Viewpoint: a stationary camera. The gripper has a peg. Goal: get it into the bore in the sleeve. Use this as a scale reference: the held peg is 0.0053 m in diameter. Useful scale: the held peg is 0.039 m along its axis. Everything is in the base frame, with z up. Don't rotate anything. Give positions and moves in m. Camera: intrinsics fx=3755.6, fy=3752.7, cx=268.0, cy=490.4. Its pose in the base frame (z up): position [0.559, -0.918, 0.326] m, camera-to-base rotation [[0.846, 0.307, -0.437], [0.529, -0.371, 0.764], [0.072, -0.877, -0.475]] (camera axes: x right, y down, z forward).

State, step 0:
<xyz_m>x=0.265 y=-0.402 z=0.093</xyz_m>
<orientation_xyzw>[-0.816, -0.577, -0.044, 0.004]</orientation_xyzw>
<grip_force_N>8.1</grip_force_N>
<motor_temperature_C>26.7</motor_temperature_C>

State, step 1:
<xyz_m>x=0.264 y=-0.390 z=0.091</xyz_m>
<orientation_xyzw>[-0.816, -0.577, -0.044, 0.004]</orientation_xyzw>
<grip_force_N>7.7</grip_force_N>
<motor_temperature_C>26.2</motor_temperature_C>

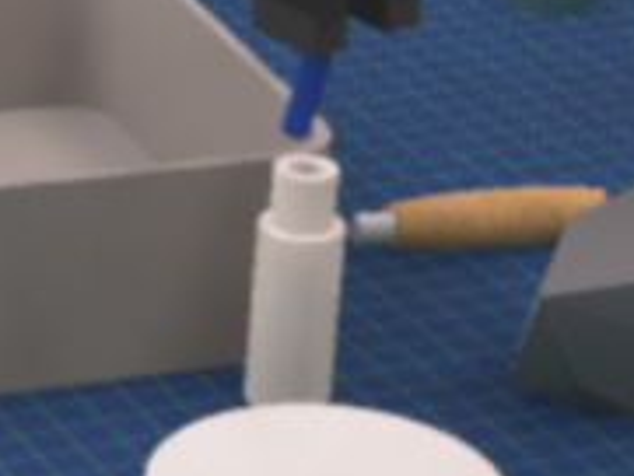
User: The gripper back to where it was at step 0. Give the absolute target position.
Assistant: x=0.265 y=-0.402 z=0.093
